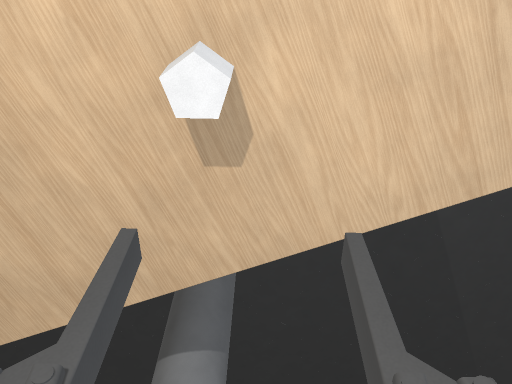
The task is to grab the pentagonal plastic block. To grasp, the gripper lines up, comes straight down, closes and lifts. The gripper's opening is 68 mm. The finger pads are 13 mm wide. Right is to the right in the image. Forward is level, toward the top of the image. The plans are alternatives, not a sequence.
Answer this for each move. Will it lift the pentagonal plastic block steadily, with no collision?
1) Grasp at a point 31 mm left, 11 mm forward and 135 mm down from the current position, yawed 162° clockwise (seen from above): Yes
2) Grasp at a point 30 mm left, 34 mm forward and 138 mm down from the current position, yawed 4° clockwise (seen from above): No
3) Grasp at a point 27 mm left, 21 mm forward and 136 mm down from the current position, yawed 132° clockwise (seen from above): Yes
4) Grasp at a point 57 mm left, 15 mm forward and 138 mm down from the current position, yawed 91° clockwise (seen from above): No
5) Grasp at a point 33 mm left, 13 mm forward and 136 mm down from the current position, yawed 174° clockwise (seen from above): Yes
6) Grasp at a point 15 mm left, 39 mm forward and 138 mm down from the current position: No
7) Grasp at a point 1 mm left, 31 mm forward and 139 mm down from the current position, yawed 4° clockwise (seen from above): No
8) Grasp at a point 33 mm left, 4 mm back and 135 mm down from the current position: Yes
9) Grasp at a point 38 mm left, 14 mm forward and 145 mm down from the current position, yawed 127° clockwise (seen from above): Yes
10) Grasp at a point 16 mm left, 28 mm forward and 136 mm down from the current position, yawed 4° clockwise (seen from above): No
